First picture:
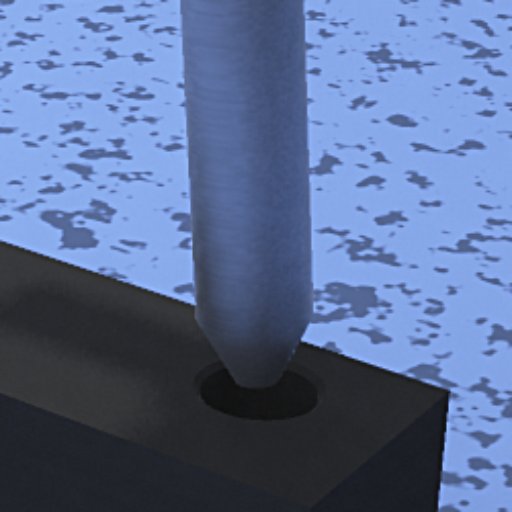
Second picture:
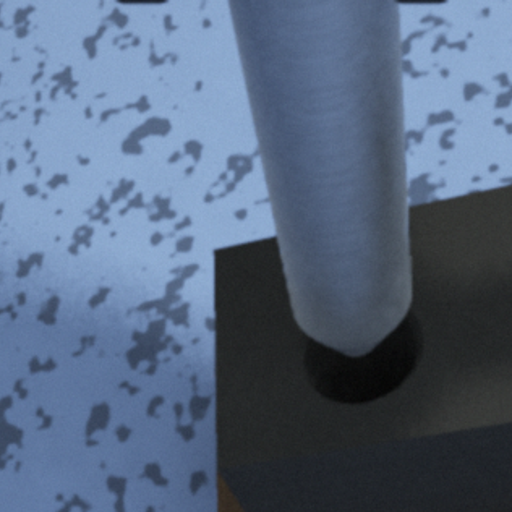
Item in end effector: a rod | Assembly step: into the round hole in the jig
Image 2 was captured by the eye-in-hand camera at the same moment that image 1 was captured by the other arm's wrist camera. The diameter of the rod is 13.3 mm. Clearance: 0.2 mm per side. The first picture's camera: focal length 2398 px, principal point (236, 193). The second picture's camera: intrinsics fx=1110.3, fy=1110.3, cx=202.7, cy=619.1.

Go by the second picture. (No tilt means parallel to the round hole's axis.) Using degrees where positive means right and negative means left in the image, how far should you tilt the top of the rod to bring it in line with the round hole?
-6°
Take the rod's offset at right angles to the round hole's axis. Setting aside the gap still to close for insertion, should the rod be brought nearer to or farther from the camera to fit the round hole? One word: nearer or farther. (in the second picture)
nearer
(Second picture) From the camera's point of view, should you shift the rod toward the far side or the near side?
The near side
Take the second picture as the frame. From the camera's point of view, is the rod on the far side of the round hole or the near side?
The far side
